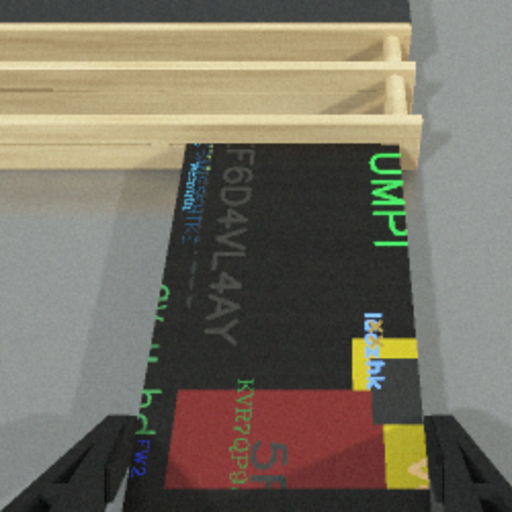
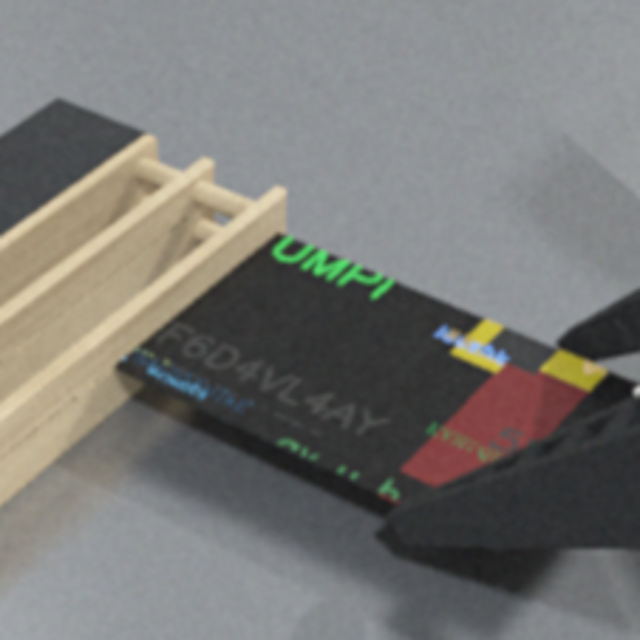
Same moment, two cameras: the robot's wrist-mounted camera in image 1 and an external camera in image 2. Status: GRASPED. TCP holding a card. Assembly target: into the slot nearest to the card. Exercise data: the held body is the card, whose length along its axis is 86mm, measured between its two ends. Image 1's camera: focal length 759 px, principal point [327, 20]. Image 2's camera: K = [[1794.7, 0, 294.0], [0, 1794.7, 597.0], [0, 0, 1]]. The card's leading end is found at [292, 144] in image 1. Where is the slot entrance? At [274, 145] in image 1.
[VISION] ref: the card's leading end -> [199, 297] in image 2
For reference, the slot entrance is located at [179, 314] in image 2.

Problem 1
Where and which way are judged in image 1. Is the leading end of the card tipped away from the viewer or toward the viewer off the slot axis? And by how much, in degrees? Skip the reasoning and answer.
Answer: 0°

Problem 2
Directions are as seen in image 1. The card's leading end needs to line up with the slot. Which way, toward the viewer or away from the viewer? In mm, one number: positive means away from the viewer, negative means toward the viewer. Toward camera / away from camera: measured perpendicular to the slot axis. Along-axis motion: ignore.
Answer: 2.2

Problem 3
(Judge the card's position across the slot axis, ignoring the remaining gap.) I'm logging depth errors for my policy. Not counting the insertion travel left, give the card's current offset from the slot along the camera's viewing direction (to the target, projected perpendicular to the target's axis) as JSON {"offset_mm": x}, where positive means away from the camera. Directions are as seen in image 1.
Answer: {"offset_mm": -2.2}

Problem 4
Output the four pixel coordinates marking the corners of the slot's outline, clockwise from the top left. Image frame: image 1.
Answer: [173, 143], [376, 143], [376, 146], [173, 146]

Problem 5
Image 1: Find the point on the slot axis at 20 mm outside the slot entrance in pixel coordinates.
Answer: [270, 211]

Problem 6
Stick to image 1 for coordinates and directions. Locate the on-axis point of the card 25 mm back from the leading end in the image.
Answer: [288, 231]

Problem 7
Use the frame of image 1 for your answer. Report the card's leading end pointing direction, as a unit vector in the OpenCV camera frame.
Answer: [0.00, -0.67, 0.74]

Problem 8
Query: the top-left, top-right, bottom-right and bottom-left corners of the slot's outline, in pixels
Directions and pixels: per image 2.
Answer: [95, 379], [256, 248], [256, 253], [96, 384]

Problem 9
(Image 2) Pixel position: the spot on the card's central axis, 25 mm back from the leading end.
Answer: [302, 343]

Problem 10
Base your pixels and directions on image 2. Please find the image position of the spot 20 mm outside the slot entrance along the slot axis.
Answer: [261, 350]

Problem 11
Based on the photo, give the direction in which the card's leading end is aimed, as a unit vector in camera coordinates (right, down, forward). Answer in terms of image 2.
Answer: [-0.82, -0.42, 0.39]

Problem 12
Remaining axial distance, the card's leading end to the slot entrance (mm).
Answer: 1.4 mm

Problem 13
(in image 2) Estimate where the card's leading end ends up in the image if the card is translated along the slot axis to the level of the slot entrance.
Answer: [193, 294]

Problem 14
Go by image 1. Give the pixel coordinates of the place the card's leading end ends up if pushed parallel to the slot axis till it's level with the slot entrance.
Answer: [292, 140]

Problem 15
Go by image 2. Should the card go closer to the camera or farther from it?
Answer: Closer

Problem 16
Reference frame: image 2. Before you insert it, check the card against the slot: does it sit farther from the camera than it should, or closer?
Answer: Farther

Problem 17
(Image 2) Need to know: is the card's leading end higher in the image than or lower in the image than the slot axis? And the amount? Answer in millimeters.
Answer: 4.6 mm higher
